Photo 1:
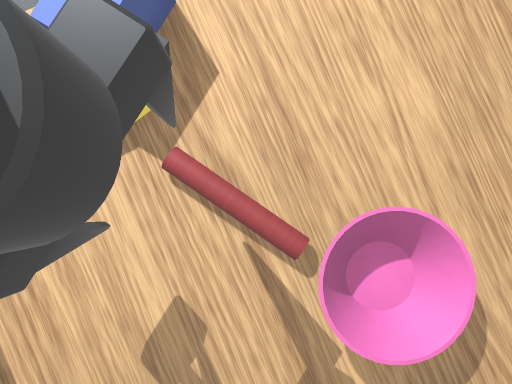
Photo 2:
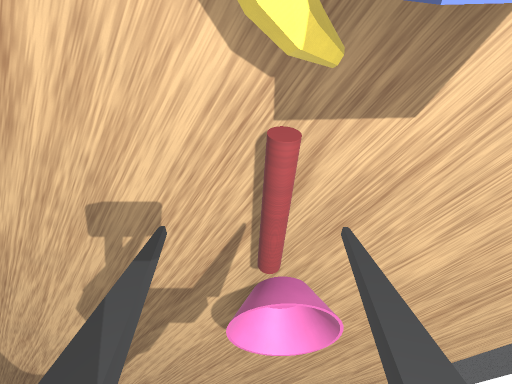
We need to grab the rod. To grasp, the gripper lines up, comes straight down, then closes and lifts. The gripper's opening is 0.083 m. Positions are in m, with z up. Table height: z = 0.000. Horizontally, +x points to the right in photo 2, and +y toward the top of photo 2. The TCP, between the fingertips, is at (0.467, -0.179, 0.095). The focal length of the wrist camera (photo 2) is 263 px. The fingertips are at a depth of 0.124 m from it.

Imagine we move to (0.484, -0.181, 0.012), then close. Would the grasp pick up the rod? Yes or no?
Yes

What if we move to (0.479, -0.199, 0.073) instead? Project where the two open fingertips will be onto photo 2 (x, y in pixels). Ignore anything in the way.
(202, 225) and (344, 226)

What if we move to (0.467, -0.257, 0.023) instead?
(207, 231) and (302, 231)

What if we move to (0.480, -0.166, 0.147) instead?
(153, 331) and (444, 331)

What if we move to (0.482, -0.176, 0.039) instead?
(212, 161) and (344, 161)

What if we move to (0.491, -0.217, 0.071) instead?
(226, 242) and (358, 243)

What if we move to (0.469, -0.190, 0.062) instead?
(187, 201) and (326, 202)

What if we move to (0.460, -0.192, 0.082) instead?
(163, 227) and (317, 228)
